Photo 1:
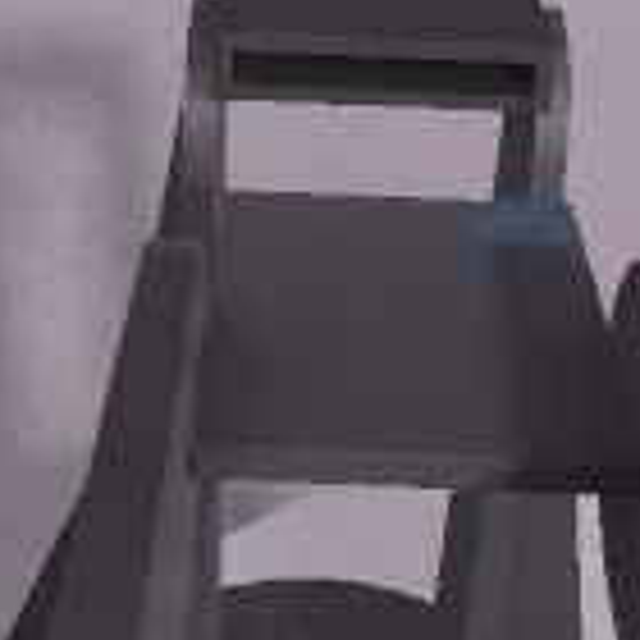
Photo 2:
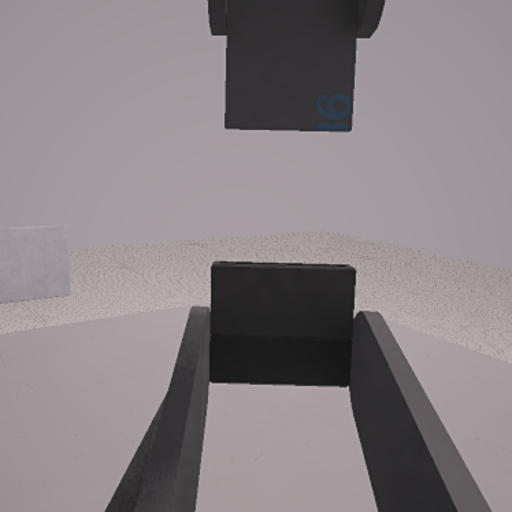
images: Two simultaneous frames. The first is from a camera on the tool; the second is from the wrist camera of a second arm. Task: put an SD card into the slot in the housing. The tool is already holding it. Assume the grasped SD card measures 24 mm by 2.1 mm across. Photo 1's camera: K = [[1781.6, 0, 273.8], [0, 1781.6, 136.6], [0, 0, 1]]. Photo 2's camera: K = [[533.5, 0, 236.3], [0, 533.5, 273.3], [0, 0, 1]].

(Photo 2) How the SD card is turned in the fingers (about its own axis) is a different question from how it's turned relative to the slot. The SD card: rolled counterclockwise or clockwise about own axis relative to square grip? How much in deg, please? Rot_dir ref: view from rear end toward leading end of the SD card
0 degrees
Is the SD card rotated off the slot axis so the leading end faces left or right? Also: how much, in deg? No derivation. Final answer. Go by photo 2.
0 degrees
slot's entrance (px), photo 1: (383, 74)
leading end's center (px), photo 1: (395, 209)
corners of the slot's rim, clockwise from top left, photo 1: (232, 50), (537, 63), (533, 97), (231, 84)
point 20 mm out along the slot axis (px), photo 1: (392, 175)
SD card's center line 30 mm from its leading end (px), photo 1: (415, 452)
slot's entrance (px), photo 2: (282, 264)
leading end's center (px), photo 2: (287, 130)
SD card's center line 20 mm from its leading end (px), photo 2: (291, 19)
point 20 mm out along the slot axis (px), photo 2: (286, 160)
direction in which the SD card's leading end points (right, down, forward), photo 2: [-0.02, 0.99, 0.14]
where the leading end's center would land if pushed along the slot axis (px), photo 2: (282, 264)
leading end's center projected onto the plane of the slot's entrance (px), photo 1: (383, 74)
